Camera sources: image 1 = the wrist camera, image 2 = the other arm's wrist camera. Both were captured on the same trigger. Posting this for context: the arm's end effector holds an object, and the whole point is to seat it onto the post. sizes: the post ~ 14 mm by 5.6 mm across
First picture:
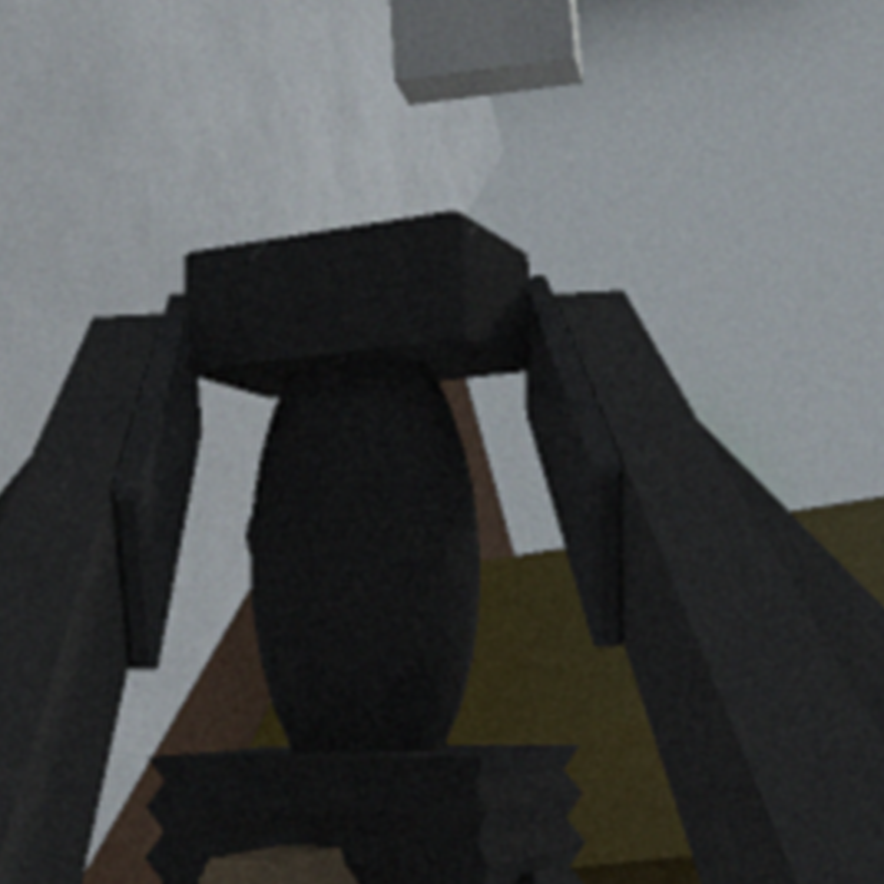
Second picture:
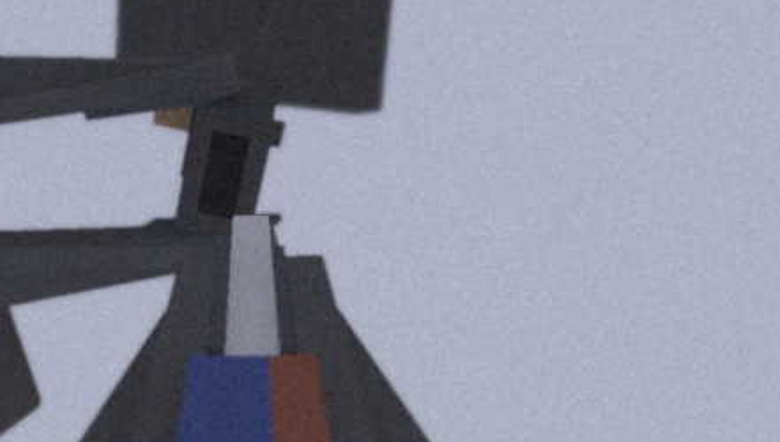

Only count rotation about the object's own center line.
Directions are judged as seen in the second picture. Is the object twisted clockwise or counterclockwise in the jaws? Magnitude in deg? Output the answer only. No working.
clockwise, 25.9°
